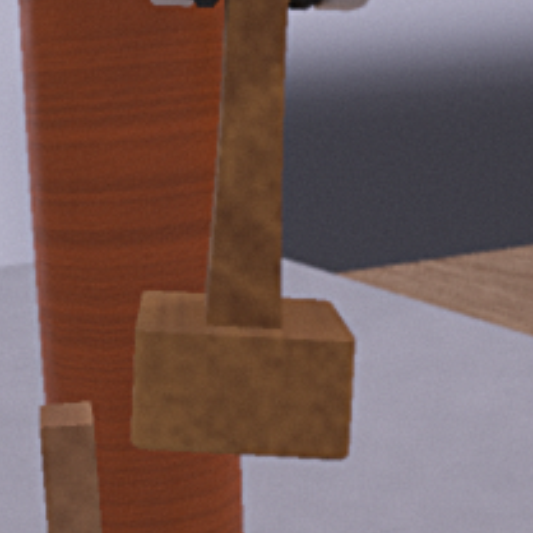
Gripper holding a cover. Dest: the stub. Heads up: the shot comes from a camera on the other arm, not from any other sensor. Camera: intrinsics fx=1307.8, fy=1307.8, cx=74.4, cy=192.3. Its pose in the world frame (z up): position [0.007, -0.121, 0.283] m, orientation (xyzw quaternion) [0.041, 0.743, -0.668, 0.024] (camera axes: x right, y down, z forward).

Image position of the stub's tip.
(65, 414)
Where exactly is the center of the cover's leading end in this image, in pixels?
(235, 423)
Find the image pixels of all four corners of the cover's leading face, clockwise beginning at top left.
(138, 390), (324, 401), (351, 462), (130, 449)
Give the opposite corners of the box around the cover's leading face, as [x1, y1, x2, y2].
[130, 390, 351, 462]
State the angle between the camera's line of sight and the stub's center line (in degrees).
74°
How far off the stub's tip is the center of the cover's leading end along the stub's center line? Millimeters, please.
1.2 mm
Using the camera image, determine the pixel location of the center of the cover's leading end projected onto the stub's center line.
(64, 400)
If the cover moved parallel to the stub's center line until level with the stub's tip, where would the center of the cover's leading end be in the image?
(236, 438)
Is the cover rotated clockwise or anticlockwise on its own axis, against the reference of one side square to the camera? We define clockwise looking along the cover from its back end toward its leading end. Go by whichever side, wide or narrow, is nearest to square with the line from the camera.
Anticlockwise
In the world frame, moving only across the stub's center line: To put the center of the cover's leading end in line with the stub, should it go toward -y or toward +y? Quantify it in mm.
-y, 10.2 mm
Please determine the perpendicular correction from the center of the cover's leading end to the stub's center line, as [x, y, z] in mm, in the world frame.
[12.8, -10.2, 0.3]
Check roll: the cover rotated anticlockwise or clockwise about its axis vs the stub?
Clockwise
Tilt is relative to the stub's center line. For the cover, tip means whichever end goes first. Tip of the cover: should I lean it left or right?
Right.
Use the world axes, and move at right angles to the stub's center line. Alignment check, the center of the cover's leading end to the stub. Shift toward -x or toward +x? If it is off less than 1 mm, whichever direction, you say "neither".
+x
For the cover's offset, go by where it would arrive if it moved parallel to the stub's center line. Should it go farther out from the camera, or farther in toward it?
Farther out from the camera, 9.4 mm.
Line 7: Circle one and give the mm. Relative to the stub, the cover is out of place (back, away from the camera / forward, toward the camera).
Forward, toward the camera, 9.4 mm
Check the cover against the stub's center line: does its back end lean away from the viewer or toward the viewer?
Away
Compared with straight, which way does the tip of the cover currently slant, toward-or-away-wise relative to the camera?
Toward the camera
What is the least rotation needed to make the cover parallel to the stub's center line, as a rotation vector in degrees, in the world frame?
[-1, 6, 0]
